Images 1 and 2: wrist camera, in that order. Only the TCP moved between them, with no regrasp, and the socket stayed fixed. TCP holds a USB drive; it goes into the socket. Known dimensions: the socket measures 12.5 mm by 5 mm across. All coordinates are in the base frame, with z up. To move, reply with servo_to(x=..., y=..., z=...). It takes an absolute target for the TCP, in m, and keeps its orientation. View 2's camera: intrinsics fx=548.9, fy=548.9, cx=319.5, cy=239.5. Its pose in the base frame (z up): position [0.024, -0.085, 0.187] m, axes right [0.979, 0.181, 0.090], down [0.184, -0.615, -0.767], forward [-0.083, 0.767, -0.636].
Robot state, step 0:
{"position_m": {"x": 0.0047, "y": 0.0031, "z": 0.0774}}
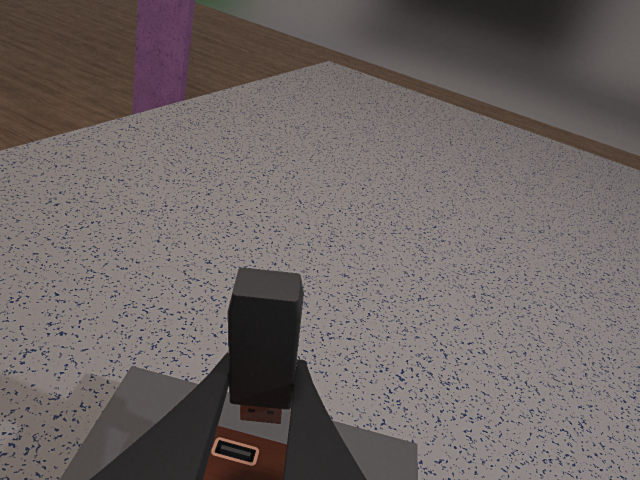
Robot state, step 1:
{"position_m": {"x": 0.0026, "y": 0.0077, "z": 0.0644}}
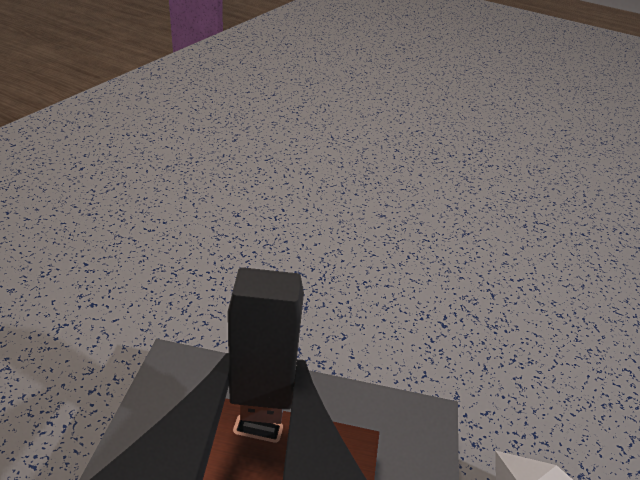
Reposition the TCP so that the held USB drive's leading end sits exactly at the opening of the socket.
servo_to(x=0.0013, y=0.0094, z=0.0545)
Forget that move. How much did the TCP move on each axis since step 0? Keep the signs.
{"x": -0.0021, "y": 0.0046, "z": -0.0130}
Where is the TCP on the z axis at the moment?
0.0644
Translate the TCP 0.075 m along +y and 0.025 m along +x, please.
servo_to(x=0.0276, y=0.0827, z=0.0644)
